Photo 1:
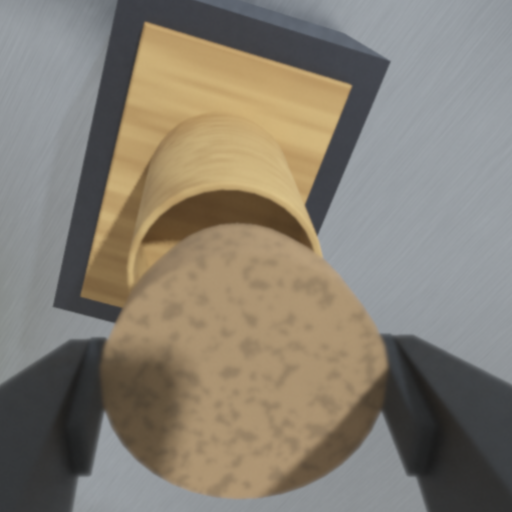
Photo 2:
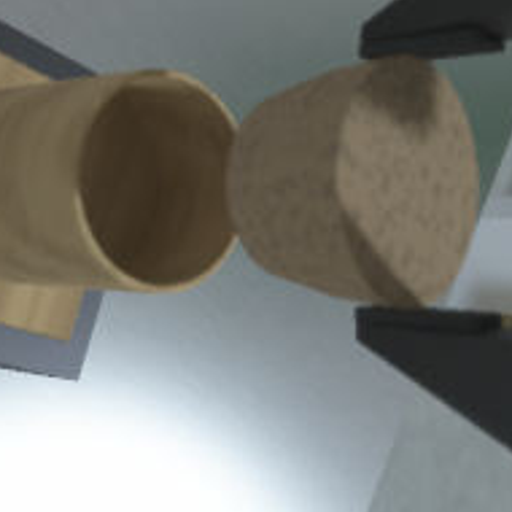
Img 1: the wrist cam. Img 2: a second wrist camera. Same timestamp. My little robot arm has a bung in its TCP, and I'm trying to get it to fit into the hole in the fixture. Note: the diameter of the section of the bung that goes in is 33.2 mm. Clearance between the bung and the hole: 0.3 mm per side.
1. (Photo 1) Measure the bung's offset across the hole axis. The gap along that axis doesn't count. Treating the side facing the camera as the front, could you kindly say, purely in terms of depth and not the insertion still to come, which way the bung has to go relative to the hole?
Toward the back

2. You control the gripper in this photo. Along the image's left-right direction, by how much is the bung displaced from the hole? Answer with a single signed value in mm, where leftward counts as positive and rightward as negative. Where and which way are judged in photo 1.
-1.3 mm

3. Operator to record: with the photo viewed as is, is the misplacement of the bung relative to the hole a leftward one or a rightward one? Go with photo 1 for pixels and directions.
Rightward

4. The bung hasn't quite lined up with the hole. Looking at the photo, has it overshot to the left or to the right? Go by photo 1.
It has overshot to the right.

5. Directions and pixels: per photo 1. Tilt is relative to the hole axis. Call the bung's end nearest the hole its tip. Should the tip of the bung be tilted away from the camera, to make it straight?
No

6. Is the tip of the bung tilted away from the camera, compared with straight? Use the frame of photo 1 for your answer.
Yes

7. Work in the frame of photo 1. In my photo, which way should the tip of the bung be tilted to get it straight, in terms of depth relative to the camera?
Toward the camera
